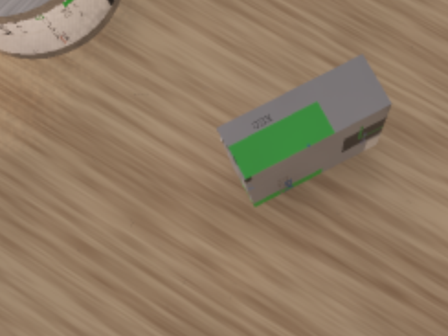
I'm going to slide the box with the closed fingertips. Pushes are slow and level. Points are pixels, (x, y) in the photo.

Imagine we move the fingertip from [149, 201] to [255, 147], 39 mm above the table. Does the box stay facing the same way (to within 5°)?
Yes
